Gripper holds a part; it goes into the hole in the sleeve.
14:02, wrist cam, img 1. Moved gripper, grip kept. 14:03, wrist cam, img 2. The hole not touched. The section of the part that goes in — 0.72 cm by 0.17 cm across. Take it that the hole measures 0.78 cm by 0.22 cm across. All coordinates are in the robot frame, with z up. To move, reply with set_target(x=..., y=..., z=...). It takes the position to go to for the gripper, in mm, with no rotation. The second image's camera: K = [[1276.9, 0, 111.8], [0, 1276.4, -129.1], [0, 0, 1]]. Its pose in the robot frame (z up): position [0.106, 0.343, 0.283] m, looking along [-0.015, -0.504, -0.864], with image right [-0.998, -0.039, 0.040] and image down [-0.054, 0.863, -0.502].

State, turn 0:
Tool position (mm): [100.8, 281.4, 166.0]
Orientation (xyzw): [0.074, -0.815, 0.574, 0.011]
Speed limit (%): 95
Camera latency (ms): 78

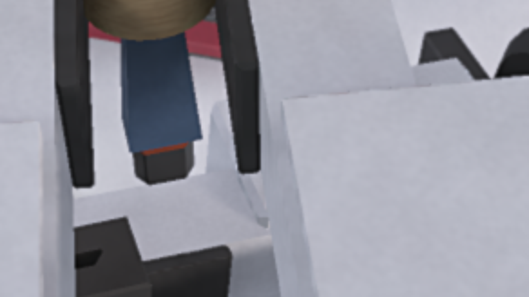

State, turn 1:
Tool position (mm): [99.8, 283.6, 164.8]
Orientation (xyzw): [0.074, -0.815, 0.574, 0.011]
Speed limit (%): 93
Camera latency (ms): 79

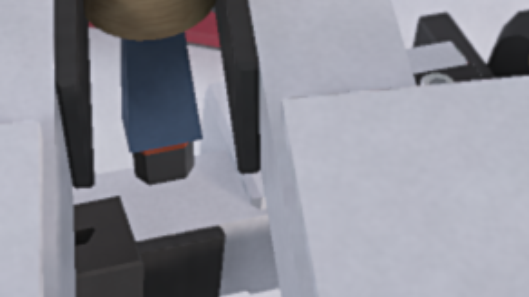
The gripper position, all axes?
[99.8, 283.6, 164.8]
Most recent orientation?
[0.074, -0.815, 0.574, 0.011]
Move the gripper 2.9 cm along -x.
set_target(x=70.8, y=283.6, z=164.8)
